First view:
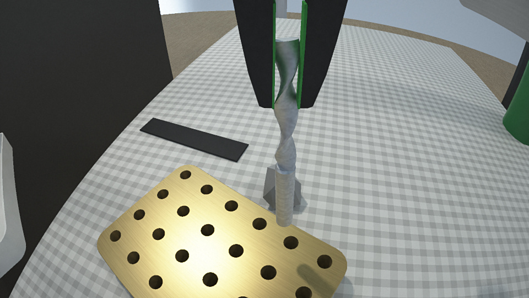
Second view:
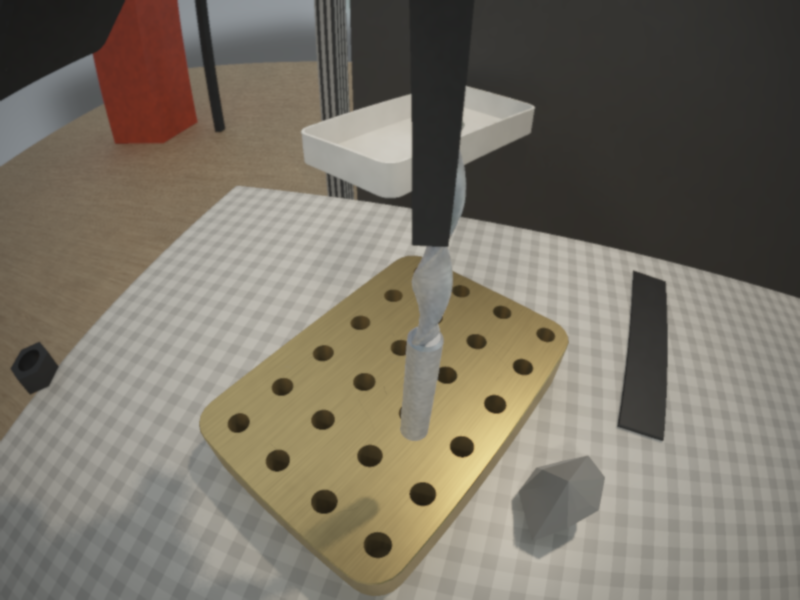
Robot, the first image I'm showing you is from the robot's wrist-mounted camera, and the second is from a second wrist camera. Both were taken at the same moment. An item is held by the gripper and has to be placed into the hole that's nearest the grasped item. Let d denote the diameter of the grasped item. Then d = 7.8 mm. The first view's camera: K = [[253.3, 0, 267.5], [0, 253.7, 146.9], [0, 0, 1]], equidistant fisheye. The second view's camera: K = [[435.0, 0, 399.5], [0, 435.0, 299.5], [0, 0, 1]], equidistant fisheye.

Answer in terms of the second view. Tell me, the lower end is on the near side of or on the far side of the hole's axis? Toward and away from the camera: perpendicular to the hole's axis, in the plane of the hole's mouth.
Far side
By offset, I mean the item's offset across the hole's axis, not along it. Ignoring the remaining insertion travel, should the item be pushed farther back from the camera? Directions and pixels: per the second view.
No.
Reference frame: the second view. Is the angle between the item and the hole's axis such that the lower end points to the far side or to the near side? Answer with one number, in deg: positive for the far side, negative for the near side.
-2
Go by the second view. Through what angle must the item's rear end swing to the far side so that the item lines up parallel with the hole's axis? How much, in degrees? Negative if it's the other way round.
-2
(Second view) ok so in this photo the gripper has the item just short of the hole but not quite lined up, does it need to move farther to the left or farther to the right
farther to the right
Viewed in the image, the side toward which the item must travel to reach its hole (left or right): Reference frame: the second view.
Right
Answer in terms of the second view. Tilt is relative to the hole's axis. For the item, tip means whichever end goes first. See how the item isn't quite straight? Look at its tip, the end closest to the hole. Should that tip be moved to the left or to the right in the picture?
Right
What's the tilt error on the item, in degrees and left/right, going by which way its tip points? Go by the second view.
2° left
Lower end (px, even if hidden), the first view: (284, 221)
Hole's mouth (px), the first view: (290, 242)
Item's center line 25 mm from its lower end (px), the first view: (284, 187)
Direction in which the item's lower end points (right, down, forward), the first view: [0.04, 0.76, 0.65]
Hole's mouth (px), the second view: (422, 494)
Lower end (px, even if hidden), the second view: (414, 430)
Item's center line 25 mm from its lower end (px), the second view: (421, 374)
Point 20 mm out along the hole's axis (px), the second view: (426, 469)
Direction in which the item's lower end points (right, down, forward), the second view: [-0.04, 0.75, 0.66]
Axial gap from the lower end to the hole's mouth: 33.1 mm
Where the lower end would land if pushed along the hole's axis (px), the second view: (410, 478)
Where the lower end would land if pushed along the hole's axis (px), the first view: (281, 249)
